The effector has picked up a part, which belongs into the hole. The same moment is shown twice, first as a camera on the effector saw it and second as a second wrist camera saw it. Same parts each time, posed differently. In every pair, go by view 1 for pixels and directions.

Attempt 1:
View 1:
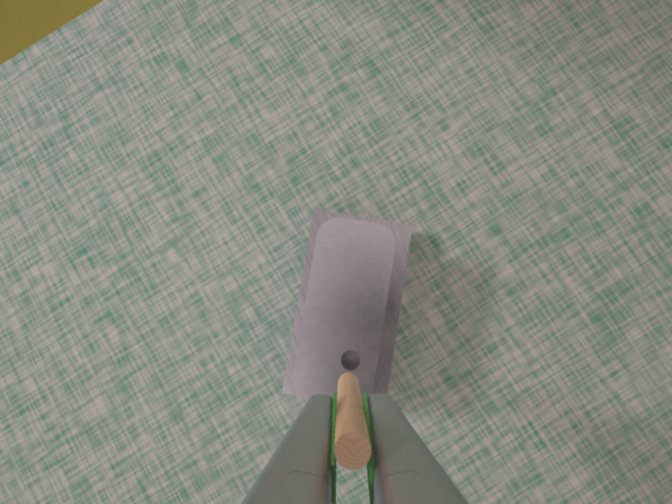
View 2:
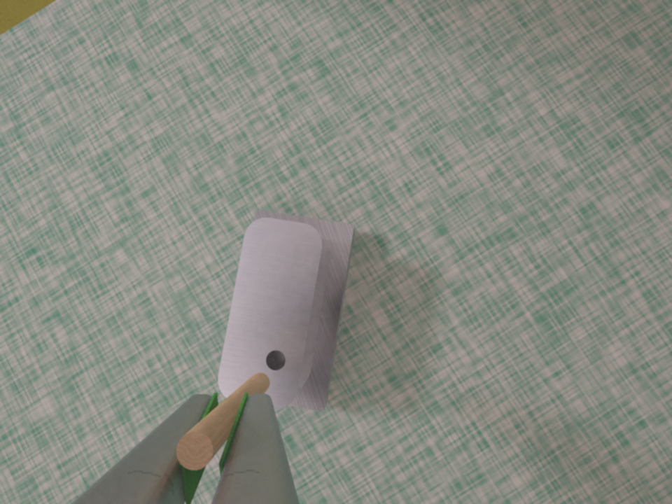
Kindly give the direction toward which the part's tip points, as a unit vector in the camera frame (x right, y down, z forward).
[0.02, 0.11, 0.99]

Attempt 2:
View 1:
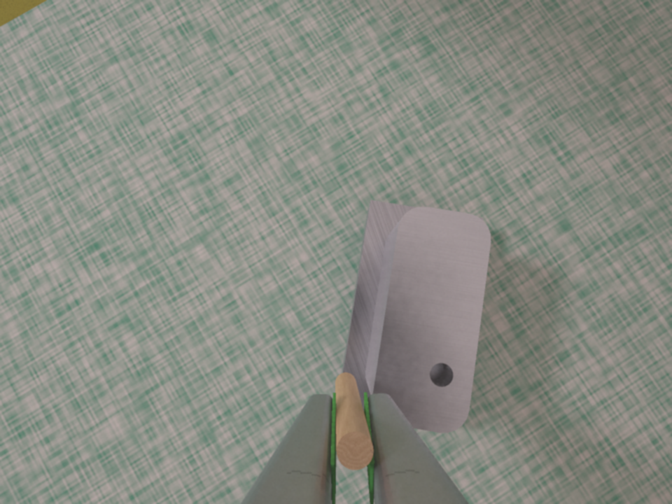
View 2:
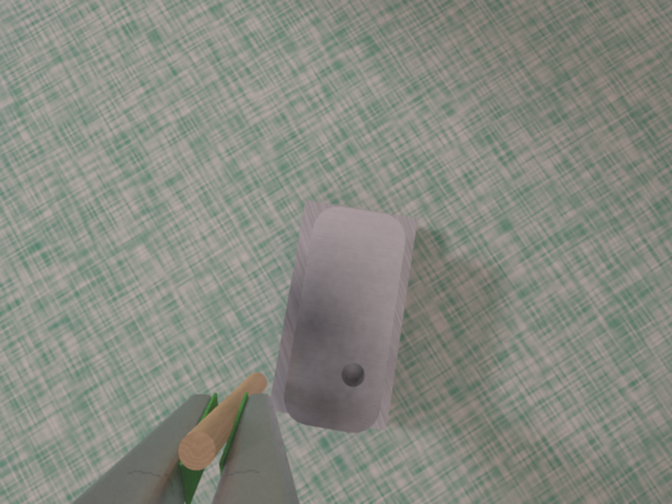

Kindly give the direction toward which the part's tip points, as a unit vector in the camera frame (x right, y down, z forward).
[-0.01, 0.10, 0.99]

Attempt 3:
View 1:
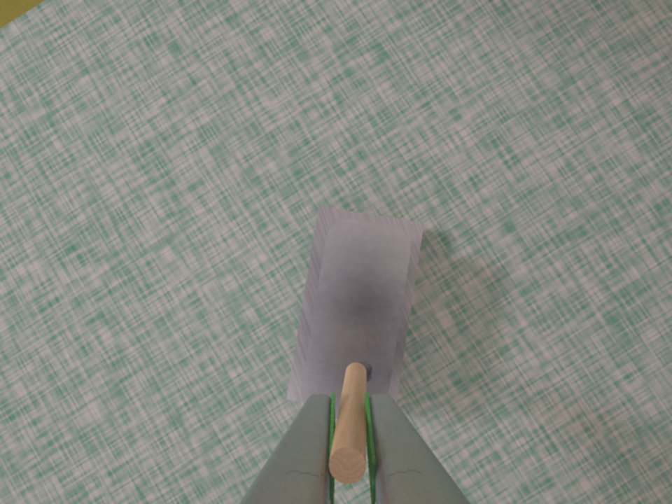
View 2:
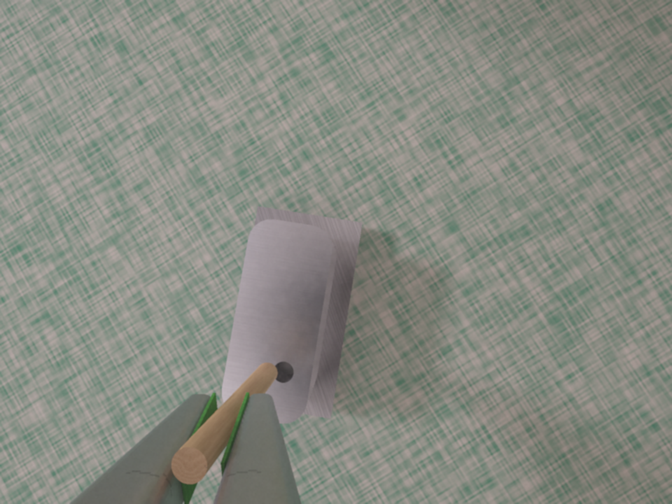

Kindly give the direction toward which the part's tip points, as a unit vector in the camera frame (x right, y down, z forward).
[0.07, 0.00, 1.00]

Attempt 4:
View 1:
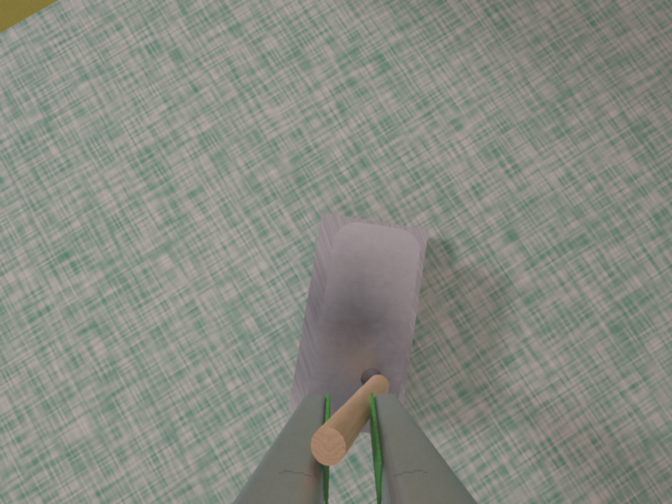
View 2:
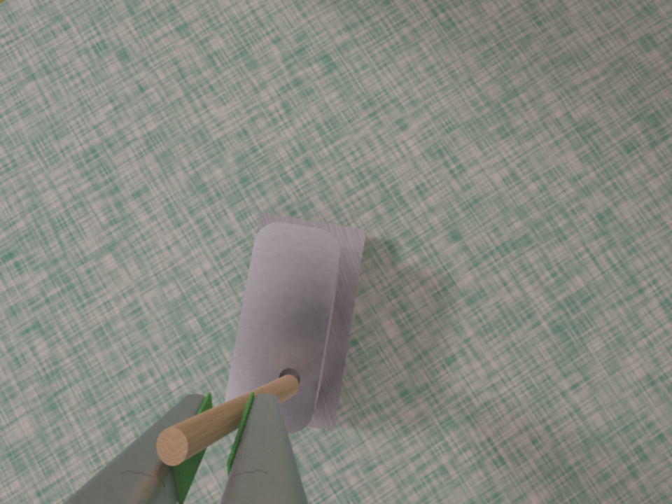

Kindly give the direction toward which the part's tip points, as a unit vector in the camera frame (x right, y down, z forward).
[0.26, 0.12, 0.96]

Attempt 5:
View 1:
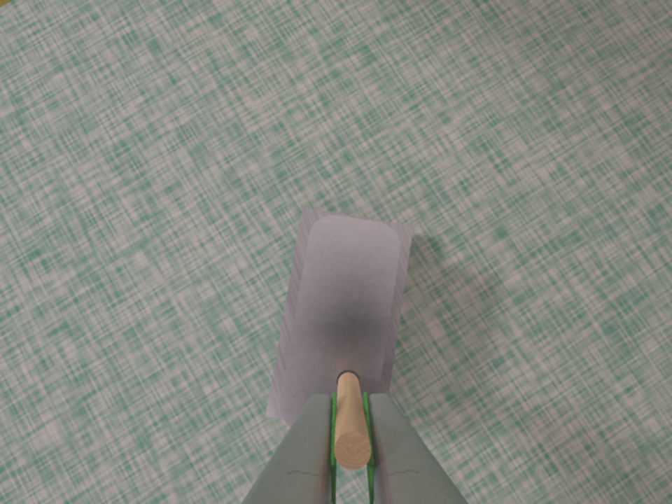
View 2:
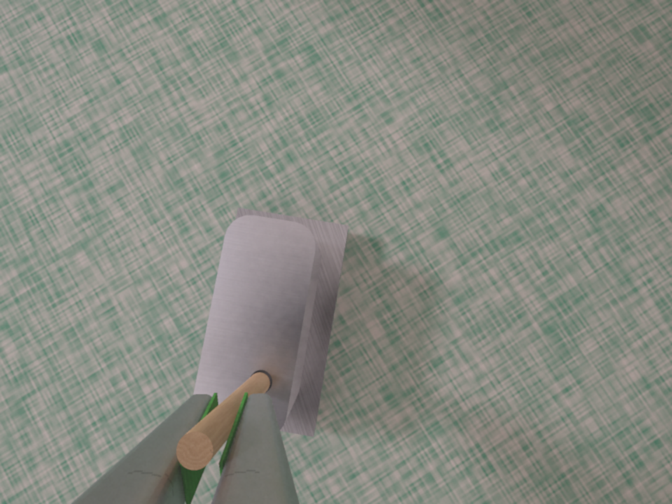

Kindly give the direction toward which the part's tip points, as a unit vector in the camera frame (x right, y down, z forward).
[0.02, 0.11, 0.99]
